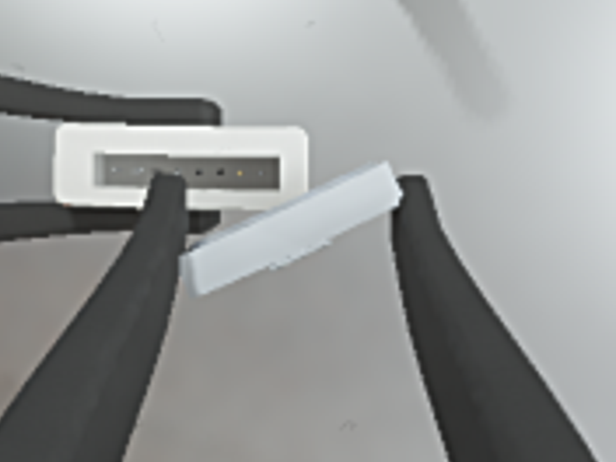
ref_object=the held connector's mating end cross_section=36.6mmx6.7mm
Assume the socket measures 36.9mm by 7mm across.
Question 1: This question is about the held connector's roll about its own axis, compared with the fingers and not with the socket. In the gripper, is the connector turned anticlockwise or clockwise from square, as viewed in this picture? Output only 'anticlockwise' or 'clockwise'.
anticlockwise

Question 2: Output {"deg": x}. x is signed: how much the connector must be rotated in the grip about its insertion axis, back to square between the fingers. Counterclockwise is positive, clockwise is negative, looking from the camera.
{"deg": -25}

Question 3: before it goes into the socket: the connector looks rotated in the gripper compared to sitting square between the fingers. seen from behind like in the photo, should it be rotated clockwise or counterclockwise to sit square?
clockwise

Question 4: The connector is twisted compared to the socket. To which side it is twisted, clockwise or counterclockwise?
Counterclockwise

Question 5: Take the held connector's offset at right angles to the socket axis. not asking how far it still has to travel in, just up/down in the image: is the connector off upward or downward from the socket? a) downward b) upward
a

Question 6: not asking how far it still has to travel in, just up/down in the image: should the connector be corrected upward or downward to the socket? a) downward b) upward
b

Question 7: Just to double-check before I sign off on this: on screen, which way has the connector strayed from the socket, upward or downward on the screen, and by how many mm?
Downward, 8.5 mm

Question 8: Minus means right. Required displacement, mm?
20.2 mm
